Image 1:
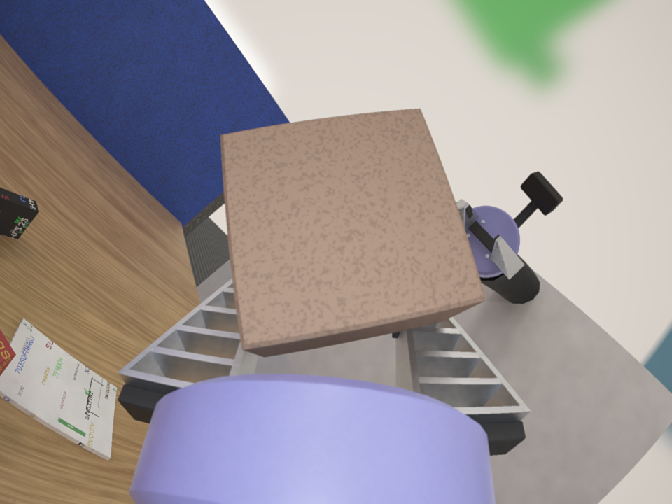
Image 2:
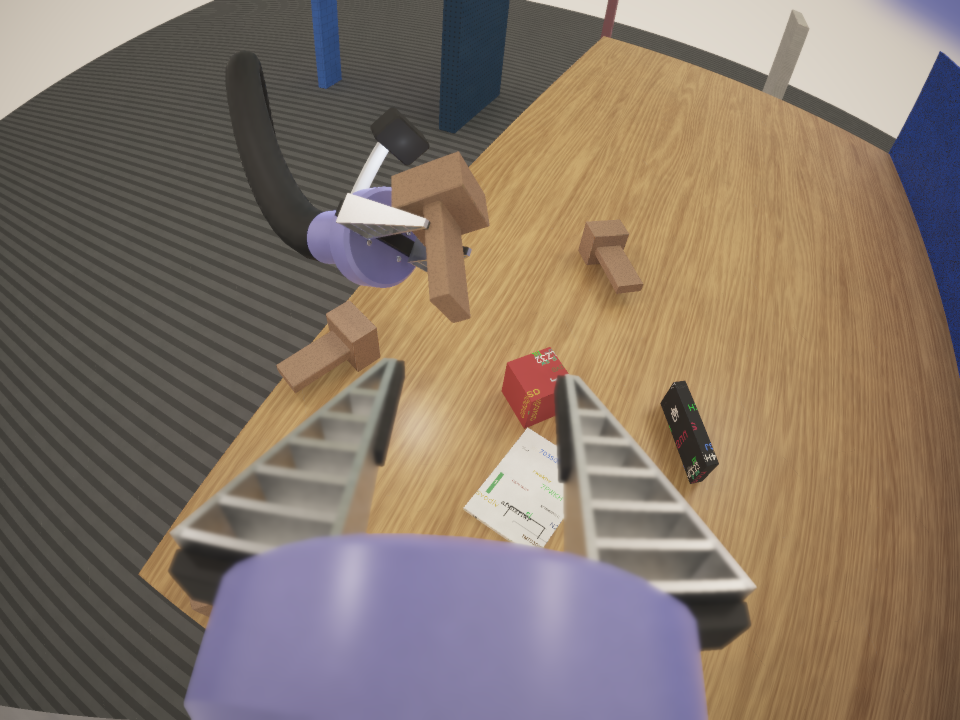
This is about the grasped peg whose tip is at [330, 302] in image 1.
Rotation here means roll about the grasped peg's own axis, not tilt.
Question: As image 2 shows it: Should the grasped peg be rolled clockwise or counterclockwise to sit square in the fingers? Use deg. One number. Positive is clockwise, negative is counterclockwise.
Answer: -16.3
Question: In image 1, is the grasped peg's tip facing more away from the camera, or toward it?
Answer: away
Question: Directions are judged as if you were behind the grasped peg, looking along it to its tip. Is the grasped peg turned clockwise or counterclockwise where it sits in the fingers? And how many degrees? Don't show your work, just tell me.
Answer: counterclockwise, 16.3°
